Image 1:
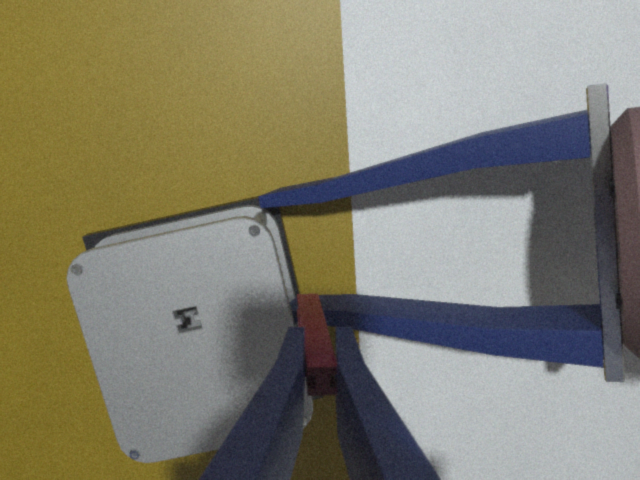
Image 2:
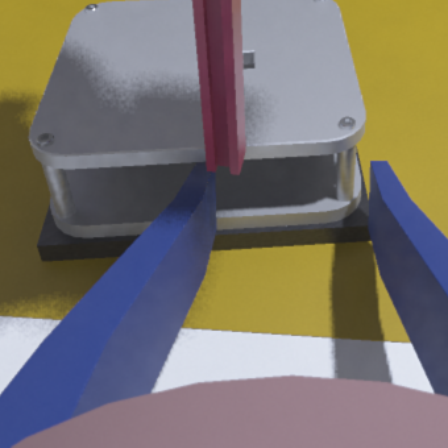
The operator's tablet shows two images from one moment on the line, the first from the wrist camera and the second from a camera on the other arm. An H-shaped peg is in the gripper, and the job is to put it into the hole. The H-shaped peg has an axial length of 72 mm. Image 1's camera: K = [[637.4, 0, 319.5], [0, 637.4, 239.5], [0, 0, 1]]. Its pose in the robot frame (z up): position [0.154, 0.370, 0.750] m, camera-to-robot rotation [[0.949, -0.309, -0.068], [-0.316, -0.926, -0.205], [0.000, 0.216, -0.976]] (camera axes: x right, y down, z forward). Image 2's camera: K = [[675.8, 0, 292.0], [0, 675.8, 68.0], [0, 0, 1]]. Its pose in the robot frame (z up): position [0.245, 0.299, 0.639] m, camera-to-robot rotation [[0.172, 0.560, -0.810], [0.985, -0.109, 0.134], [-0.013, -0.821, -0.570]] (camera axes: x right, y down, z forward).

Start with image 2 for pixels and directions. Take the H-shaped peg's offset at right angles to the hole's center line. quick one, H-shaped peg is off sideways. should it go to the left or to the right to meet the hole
to the right
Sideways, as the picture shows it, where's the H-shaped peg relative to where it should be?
Too far left
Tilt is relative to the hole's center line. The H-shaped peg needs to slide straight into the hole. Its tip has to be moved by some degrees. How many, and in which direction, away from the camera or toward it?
4.7 degrees, toward the camera.
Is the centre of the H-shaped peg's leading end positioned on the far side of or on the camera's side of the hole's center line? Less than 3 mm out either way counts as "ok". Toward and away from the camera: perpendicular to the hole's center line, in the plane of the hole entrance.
camera's side
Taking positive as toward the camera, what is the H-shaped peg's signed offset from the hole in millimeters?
+44.1 mm
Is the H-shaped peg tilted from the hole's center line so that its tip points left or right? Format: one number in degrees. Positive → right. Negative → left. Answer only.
-1.4
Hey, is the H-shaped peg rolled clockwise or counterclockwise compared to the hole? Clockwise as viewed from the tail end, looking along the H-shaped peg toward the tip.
clockwise
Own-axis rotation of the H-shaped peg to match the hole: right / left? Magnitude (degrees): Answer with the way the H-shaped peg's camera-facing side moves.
12.5° right
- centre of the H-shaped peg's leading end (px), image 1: (307, 303)
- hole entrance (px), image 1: (187, 320)
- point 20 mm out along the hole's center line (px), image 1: (175, 340)
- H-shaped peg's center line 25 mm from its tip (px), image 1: (311, 324)
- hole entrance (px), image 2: (238, 59)
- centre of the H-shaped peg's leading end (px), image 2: (226, 160)
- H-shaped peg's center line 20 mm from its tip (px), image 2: (222, 97)
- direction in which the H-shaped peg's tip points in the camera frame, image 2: [-0.02, 0.77, 0.63]
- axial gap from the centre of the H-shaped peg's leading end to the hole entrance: 1.6 mm
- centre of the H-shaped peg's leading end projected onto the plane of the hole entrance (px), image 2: (227, 165)
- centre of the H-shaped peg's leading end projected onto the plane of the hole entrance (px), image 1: (307, 302)
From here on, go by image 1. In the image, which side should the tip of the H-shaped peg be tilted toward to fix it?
Right
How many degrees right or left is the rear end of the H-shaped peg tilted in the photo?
3.1° right.
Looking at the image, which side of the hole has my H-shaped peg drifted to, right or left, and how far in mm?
Right, 39.2 mm
